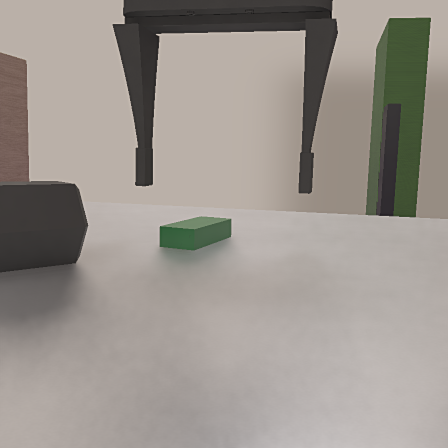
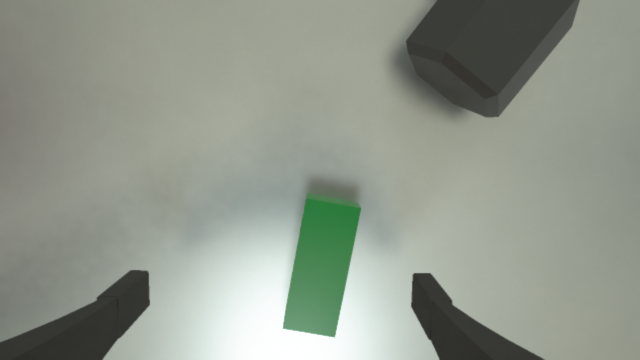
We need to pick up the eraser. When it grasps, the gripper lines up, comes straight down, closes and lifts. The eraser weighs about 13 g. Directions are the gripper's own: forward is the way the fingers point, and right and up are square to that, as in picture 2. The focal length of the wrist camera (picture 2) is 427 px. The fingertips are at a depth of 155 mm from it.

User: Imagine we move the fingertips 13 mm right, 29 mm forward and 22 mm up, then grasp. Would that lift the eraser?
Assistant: Yes

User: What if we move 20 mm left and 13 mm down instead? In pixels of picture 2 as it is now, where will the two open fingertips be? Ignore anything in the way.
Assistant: (96, 320) and (356, 322)
